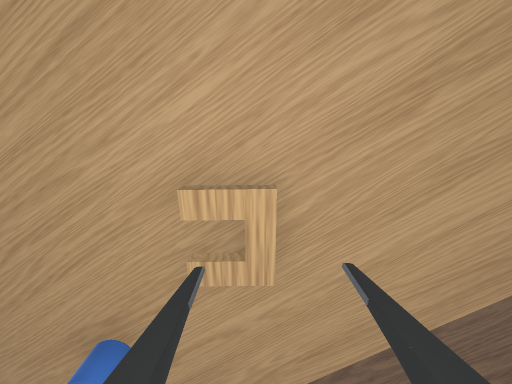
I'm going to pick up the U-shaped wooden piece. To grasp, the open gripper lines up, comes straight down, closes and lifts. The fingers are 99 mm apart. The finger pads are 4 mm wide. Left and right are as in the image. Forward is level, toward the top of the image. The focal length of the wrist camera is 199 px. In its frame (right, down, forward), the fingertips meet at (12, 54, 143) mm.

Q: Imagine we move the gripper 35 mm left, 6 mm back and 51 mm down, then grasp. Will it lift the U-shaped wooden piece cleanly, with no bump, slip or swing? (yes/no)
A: yes

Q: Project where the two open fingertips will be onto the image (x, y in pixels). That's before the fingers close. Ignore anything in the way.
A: (182, 239) and (283, 237)

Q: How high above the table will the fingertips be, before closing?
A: 9 mm

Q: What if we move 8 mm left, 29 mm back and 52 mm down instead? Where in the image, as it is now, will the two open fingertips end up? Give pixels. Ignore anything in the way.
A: (211, 259) and (309, 257)
